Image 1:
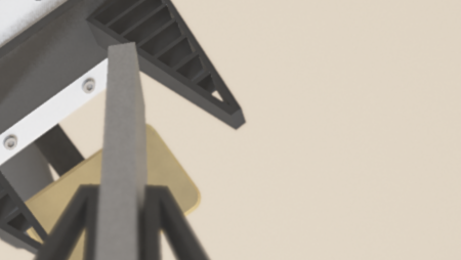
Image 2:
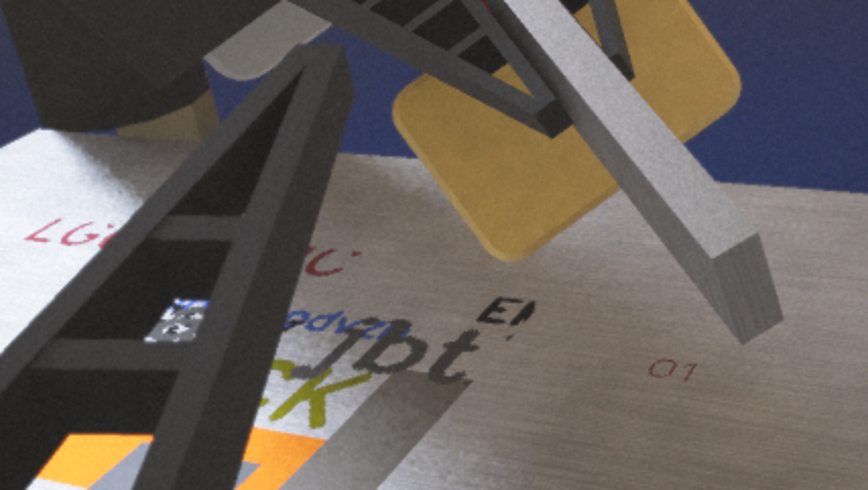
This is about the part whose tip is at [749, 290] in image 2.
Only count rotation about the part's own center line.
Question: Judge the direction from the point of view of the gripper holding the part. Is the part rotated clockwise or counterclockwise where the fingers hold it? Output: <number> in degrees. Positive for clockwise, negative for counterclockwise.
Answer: -10
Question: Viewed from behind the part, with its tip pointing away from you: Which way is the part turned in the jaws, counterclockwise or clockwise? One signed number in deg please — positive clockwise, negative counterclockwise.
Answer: -10
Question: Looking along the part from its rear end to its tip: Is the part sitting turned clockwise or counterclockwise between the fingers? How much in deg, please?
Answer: 10 degrees counterclockwise
